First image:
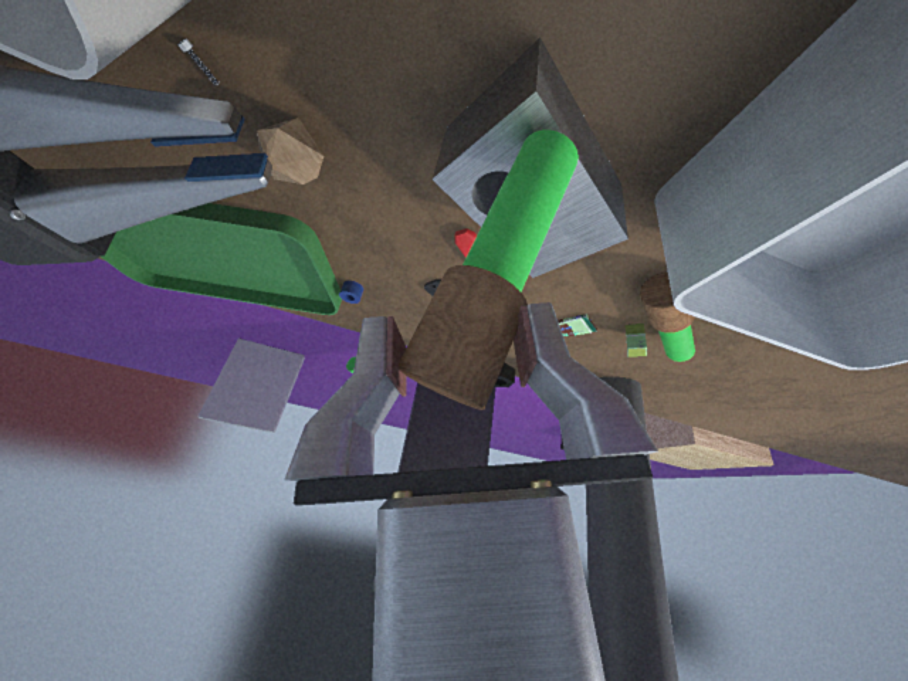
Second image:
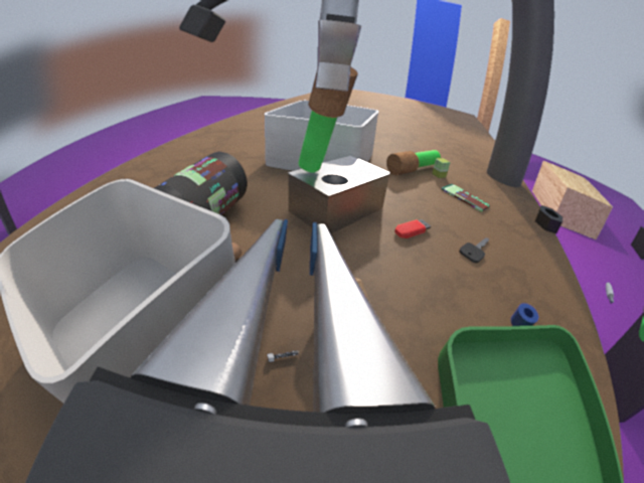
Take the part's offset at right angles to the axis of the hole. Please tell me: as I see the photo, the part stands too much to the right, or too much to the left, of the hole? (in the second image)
Too much to the left

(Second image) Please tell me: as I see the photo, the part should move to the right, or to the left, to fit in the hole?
To the right

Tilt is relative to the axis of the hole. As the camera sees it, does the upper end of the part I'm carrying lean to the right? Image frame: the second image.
Yes

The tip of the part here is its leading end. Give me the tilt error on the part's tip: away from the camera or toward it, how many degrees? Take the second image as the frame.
Away from the camera, 17°

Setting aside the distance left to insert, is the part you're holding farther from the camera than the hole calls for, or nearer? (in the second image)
Farther

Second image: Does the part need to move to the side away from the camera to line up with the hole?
No

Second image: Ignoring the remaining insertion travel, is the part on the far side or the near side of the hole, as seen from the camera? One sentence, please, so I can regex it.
It is on the far side.
